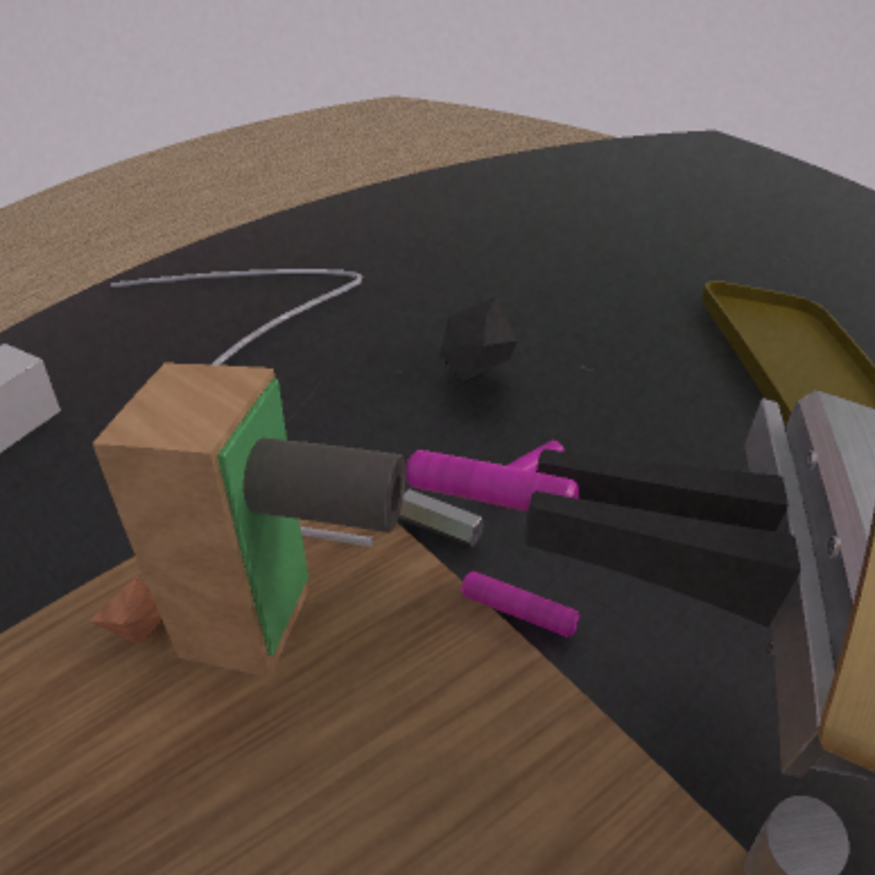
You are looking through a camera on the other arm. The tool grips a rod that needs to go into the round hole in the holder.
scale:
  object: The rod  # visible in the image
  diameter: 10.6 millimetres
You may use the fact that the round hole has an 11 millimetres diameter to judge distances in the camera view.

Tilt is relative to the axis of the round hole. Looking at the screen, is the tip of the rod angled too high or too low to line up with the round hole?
Too high
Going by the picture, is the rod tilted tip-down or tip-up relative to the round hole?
tip-up
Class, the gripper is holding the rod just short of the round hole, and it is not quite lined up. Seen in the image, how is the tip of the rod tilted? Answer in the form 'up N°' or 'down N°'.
up 2.2°
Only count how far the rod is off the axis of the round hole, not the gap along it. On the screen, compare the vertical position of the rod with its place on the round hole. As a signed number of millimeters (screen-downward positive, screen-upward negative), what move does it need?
+7.9 mm
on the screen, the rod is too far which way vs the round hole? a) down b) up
b
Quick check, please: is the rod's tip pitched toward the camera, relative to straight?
No
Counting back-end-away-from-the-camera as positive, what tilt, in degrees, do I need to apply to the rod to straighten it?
14.7 degrees
